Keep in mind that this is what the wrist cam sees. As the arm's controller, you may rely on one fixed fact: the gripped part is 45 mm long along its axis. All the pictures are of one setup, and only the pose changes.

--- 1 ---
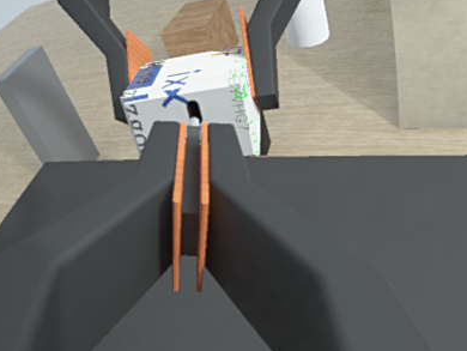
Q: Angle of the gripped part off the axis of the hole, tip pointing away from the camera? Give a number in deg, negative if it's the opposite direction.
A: +3
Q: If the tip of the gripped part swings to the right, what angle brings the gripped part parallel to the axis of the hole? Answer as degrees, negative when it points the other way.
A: +6
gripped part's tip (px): x=193, y=128
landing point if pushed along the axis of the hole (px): x=197, y=115

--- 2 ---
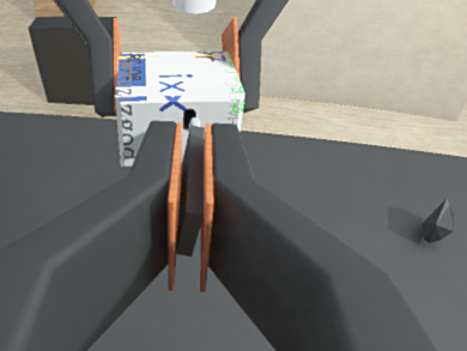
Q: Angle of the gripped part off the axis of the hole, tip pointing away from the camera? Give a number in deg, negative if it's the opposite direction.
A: +9
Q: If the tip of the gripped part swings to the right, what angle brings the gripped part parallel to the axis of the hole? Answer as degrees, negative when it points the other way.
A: -6
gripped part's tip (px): x=193, y=128
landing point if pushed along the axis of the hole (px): x=190, y=112

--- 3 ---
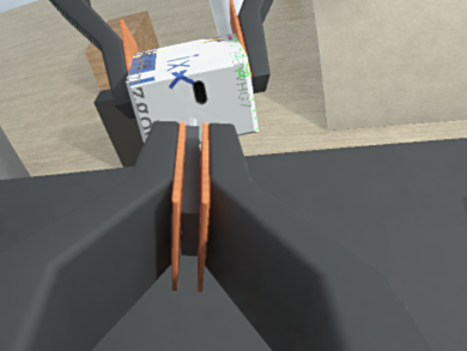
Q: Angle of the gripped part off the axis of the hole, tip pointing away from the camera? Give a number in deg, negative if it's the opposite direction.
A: 0
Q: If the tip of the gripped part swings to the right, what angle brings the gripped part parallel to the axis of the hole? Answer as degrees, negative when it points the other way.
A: -3
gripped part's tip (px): x=191, y=128
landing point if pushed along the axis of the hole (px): x=189, y=104

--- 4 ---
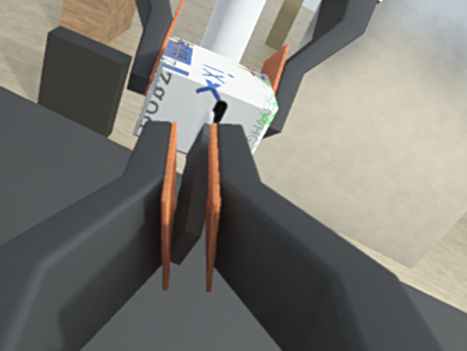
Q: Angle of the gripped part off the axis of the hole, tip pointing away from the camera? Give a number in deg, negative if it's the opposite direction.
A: -10
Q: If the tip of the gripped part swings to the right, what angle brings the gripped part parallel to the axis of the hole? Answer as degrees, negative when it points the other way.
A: -5
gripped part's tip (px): x=205, y=119
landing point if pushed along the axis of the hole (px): x=206, y=103

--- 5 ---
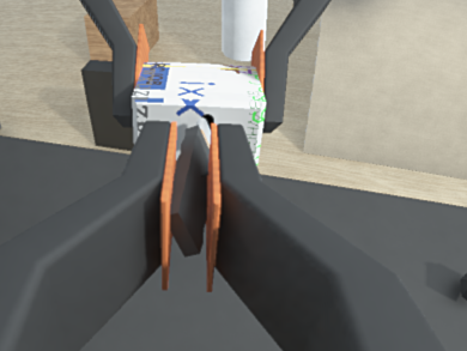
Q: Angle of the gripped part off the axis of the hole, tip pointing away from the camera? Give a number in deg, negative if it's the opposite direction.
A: +1
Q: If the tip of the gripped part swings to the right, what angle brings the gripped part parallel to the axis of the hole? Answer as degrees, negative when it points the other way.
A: -6
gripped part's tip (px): x=204, y=128
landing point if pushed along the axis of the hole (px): x=204, y=123

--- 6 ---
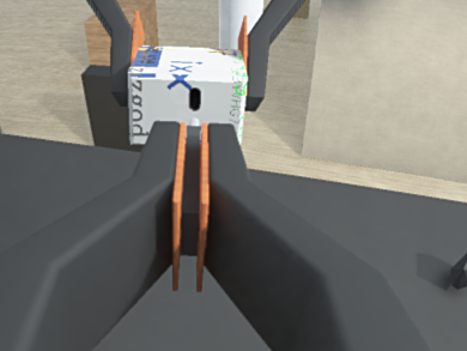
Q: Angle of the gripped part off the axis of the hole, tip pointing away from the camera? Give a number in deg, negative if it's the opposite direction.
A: 0
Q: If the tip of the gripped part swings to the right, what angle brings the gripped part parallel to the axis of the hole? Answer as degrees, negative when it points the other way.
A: 0
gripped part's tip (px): x=193, y=128
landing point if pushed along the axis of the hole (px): x=194, y=99

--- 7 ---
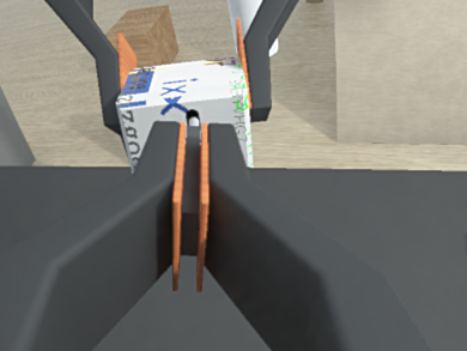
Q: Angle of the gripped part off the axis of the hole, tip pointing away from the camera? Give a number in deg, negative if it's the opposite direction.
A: 0
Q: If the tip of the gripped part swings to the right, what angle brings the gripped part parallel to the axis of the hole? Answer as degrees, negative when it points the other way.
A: 0
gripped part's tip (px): x=193, y=128
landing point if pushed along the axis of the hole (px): x=193, y=122

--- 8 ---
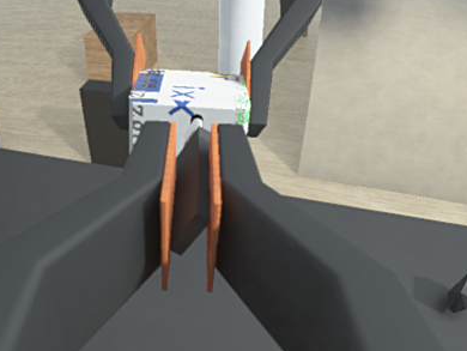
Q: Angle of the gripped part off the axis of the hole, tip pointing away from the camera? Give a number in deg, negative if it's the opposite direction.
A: -2
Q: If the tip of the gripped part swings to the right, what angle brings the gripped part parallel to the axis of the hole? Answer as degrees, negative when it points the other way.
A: 0
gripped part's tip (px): x=193, y=128
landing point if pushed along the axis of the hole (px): x=194, y=108
